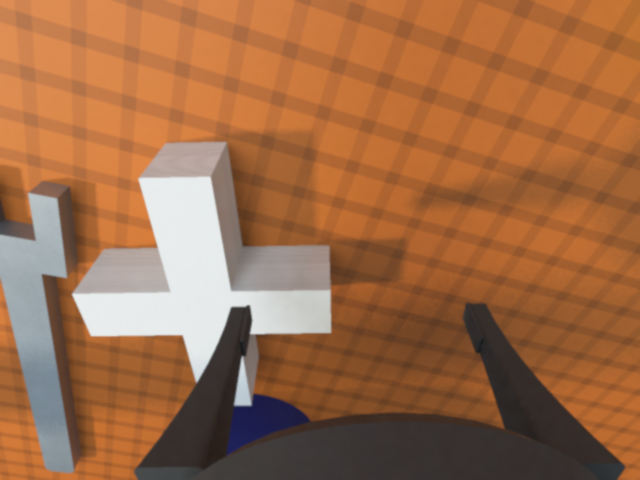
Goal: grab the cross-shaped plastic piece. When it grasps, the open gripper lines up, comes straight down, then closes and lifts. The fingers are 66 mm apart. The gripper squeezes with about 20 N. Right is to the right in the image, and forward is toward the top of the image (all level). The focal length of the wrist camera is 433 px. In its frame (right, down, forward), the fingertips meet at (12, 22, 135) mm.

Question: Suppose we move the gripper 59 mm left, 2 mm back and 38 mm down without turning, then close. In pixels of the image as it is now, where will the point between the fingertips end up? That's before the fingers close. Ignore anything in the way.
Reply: (198, 247)

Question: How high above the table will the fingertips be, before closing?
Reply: 20 mm

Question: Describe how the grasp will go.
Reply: It's held firmly, and lifts cleanly.
